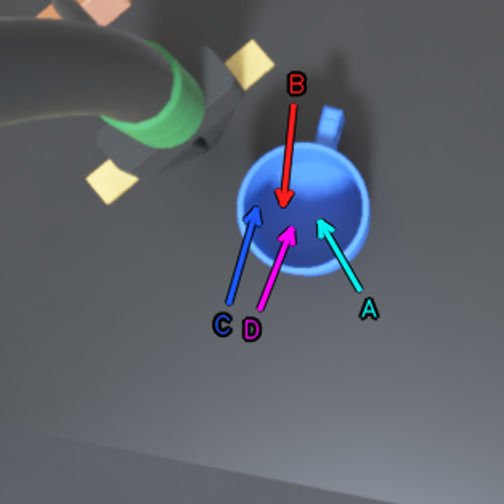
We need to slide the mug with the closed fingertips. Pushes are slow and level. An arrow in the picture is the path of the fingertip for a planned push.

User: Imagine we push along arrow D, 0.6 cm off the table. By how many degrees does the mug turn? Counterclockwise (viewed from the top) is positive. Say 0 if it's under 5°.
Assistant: -12
